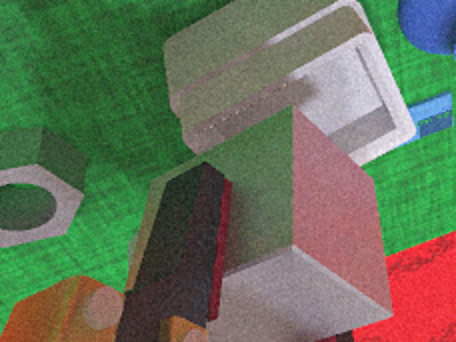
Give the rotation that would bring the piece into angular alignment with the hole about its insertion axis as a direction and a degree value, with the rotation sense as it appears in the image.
clockwise 13 deg
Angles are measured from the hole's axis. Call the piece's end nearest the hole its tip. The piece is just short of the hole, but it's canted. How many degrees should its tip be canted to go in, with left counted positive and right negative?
+16°
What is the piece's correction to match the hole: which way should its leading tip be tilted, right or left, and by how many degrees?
Left, 16 degrees
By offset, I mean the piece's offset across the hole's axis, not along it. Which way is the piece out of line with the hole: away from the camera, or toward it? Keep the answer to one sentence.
It is out of line toward the camera.
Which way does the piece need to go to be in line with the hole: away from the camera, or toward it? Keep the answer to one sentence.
It needs to go away from the camera.
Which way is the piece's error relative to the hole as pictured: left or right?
Left
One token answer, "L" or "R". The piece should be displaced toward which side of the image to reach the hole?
R
